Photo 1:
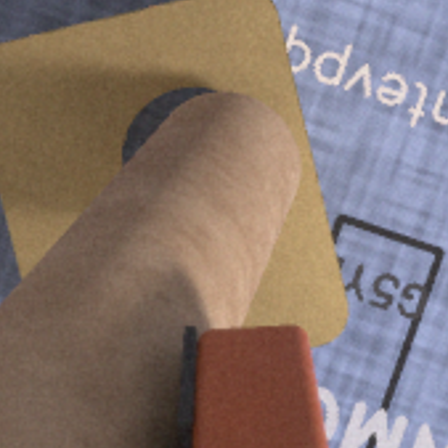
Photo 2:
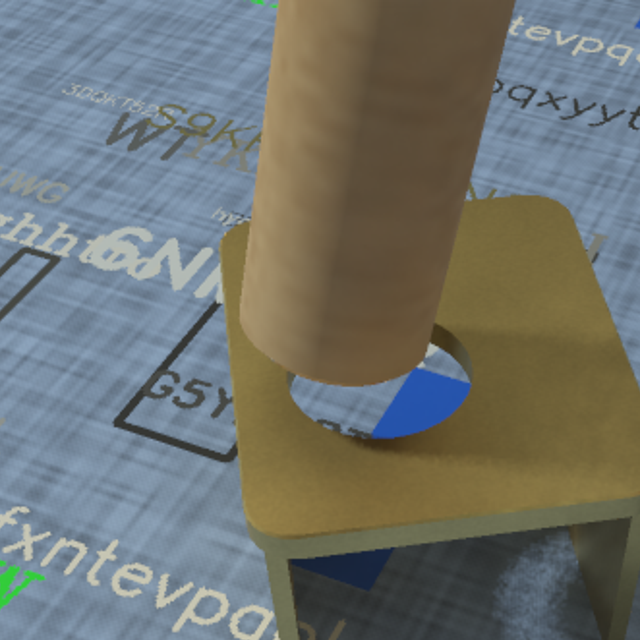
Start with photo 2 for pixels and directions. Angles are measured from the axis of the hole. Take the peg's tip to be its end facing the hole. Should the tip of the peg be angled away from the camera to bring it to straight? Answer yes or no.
yes

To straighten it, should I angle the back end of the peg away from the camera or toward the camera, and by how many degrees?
Toward the camera, 7.1 degrees

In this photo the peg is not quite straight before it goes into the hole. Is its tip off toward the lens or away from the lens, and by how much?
Toward the lens, 7.1°

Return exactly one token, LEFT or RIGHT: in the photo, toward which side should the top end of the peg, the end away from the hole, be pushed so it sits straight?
LEFT

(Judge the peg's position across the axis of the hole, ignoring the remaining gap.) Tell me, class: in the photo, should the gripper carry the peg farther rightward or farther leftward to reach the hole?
It should carry it farther rightward.

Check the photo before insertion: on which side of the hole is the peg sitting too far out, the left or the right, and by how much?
The left, 7 mm
